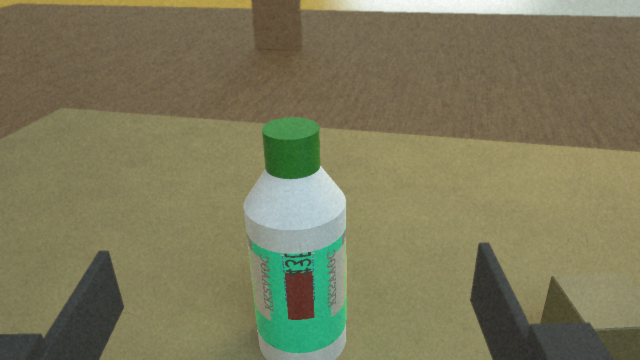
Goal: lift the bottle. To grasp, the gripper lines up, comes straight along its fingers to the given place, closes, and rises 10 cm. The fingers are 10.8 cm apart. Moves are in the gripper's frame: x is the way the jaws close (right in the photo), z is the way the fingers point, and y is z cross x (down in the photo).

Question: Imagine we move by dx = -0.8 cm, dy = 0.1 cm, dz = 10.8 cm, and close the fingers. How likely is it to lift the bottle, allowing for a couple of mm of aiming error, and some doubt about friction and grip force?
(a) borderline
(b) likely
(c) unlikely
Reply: a

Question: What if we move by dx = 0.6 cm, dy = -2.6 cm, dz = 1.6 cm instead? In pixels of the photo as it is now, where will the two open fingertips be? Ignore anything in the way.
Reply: (138, 179) and (490, 171)

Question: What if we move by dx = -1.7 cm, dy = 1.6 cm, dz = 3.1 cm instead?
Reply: (110, 259) and (401, 253)

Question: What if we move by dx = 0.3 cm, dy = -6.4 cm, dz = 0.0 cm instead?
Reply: (74, 72) and (517, 61)

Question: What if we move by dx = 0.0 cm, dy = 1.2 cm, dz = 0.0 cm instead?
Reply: (126, 308) and (468, 301)

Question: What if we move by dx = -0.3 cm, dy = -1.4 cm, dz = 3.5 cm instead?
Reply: (135, 181) and (443, 174)

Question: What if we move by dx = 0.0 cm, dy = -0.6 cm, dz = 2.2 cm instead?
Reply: (136, 223) and (458, 216)
